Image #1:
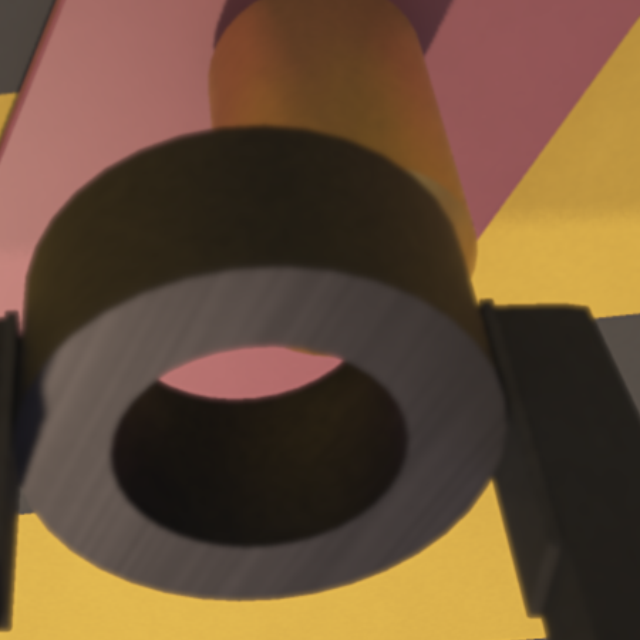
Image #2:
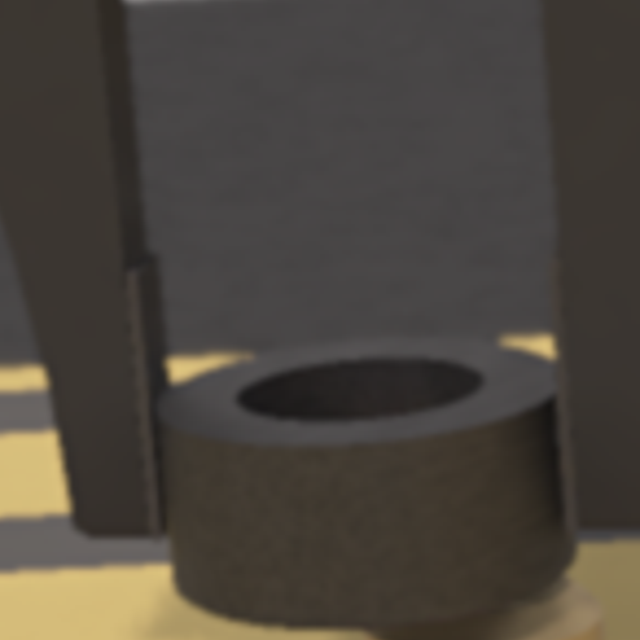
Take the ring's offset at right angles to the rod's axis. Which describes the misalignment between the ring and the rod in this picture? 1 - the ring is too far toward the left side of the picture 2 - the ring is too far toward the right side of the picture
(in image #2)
1

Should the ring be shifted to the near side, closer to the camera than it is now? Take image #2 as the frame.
Yes
